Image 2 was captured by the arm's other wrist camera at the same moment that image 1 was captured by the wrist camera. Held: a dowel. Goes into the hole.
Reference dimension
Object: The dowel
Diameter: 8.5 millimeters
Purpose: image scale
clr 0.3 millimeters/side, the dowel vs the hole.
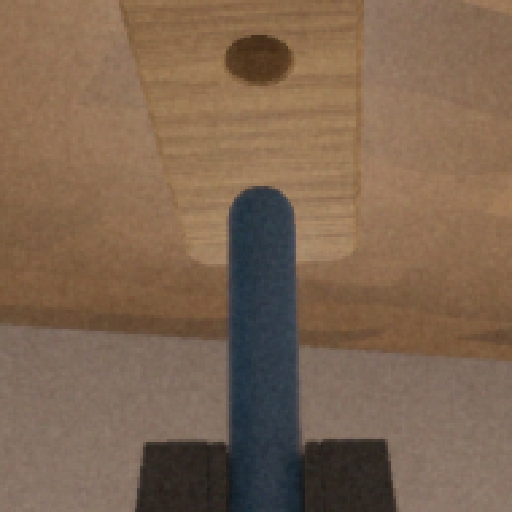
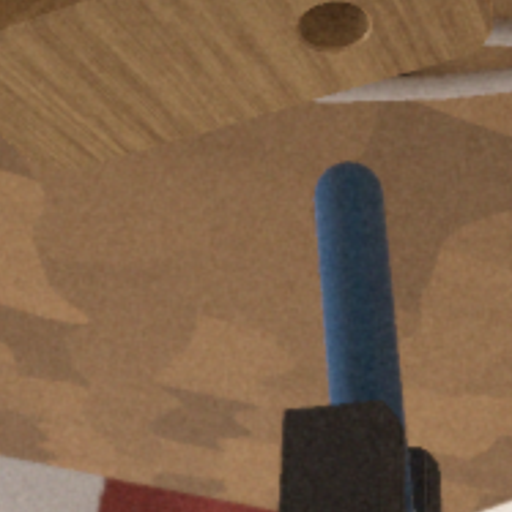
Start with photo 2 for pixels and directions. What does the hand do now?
It's lined up and straight, so guide it straight in.
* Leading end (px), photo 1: (261, 191)
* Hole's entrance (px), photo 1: (258, 61)
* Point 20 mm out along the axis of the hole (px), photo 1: (259, 191)
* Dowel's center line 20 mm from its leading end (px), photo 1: (263, 334)
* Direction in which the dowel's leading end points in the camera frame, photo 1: [-0.02, -0.95, 0.32]
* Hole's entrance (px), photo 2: (334, 28)
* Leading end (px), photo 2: (346, 166)
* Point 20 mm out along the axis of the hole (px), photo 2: (345, 165)
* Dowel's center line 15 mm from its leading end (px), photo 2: (355, 277)
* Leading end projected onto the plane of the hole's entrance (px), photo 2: (334, 29)
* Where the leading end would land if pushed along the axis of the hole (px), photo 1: (259, 61)
